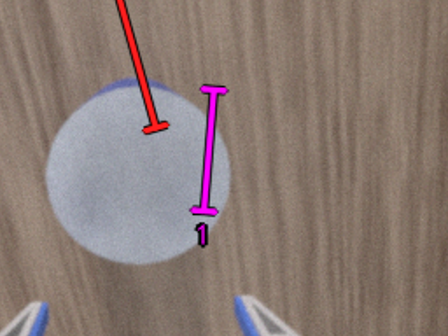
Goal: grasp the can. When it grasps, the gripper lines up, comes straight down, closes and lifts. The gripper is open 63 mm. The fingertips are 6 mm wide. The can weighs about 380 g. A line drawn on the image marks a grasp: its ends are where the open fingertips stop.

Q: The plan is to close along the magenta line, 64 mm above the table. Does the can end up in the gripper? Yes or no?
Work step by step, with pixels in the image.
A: Open fingertips: (204, 210) and (213, 89)
Way in: clear.
The fingers overlap it by 46 mm from their tips.
They meet a corner or a slope.
That's too steep for friction to hold.
Answer: No
